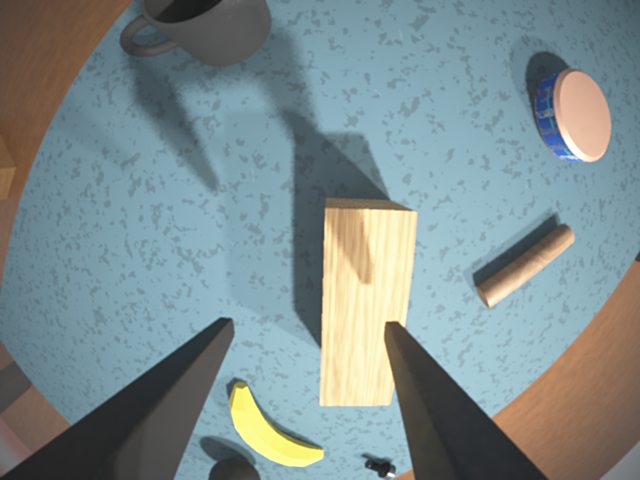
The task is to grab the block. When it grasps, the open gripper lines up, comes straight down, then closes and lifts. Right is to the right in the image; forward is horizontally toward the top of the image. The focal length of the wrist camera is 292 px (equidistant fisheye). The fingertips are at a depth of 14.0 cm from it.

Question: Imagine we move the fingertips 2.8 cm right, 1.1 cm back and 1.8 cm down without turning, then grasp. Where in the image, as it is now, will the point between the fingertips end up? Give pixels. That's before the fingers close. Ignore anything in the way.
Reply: (360, 330)

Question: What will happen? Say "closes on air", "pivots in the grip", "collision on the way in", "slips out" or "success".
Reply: closes on air

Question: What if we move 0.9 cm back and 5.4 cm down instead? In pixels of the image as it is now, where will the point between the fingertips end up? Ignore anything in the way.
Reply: (313, 300)

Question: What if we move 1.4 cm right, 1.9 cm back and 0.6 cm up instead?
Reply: (335, 366)

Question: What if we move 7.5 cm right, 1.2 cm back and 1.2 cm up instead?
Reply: (456, 357)

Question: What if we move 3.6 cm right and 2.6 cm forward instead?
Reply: (384, 281)

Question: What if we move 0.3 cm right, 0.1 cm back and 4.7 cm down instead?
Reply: (318, 294)

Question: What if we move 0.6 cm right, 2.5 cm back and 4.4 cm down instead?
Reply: (322, 329)

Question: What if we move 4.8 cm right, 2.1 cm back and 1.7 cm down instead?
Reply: (392, 344)

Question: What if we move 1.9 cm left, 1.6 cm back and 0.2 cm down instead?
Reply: (271, 351)
